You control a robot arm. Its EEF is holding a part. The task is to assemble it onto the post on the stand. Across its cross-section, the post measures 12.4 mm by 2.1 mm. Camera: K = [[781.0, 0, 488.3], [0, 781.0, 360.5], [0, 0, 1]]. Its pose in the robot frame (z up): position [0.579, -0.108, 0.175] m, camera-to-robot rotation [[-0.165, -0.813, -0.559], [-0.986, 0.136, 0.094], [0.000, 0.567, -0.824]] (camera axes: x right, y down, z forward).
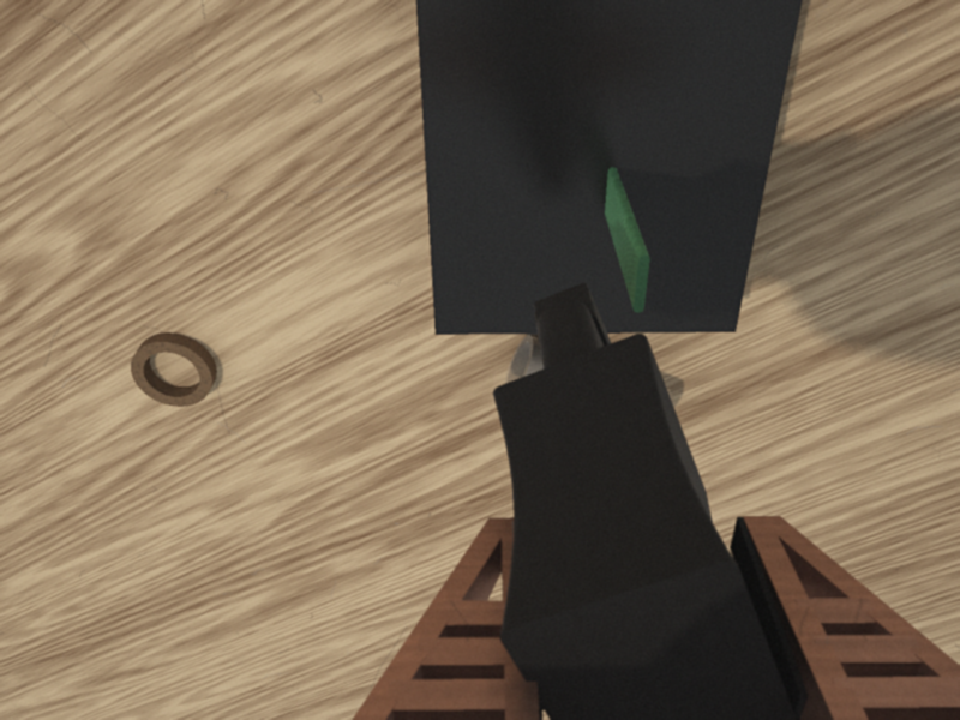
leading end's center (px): (578, 337)
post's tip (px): (641, 284)
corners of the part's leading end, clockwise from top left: (531, 302), (585, 280), (622, 370), (571, 389)
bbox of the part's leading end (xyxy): [531, 280, 622, 389]
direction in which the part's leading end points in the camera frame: [-0.01, -0.50, 0.87]
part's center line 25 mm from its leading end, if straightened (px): (592, 417)

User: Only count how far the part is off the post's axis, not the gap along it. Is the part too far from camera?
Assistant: Yes

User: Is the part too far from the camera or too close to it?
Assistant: Too far from the camera, by 6 mm.

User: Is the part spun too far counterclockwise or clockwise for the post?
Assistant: Counterclockwise

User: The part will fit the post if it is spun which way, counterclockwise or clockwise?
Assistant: clockwise

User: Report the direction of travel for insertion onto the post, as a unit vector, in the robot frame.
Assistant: [0.00, 0.00, -1.00]

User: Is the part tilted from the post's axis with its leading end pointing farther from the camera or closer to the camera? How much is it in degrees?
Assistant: 4.4 deg farther

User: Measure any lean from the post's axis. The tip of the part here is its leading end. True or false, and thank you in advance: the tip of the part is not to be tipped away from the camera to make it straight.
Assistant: True

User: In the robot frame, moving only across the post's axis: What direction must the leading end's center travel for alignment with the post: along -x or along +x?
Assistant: +x

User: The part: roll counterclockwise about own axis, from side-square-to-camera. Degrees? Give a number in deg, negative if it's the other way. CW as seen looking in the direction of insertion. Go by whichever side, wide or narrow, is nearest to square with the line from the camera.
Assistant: 8.9

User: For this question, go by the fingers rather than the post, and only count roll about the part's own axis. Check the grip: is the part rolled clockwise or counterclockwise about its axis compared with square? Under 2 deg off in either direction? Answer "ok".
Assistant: counterclockwise

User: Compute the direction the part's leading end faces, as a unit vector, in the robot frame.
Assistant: [-0.08, 0.02, -1.00]

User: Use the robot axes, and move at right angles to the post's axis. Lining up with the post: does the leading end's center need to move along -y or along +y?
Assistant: -y
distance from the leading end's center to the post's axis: 15 mm
